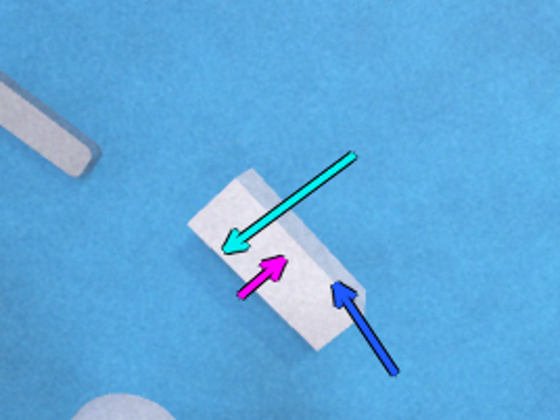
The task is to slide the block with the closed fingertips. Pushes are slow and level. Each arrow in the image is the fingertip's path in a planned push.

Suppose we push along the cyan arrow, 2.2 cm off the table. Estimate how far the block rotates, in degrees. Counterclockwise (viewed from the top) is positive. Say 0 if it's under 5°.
41
